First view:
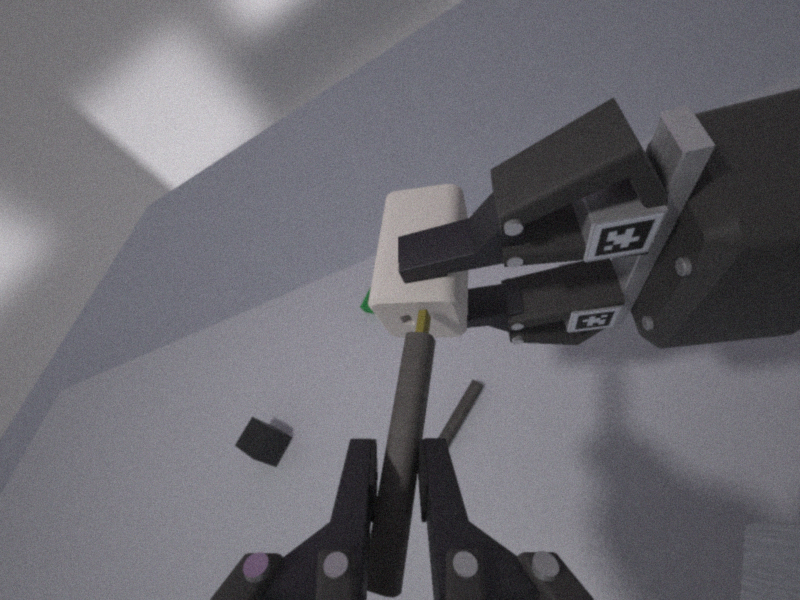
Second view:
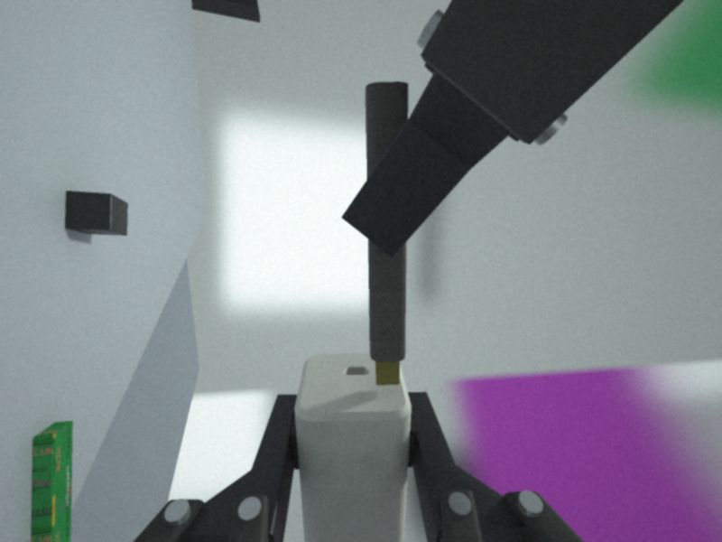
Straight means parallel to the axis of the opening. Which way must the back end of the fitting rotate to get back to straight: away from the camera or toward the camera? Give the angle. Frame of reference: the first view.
Toward the camera, 2°
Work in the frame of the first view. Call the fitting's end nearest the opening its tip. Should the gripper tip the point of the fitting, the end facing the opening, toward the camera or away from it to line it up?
Away from it
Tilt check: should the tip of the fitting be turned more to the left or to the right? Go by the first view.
left
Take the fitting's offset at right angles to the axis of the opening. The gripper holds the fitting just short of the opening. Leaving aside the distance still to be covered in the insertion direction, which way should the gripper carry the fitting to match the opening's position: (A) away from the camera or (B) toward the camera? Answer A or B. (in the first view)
A
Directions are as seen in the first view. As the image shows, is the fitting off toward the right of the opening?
Yes
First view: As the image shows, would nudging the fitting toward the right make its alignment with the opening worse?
Yes
